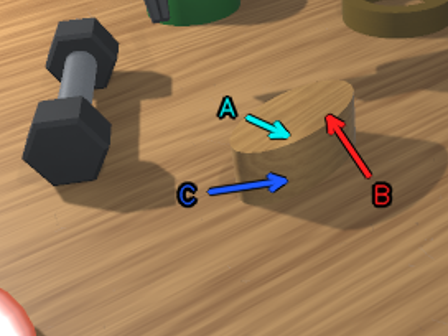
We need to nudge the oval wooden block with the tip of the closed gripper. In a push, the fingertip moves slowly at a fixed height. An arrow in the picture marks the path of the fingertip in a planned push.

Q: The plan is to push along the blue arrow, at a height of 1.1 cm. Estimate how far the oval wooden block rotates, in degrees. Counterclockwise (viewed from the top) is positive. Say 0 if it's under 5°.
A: 19
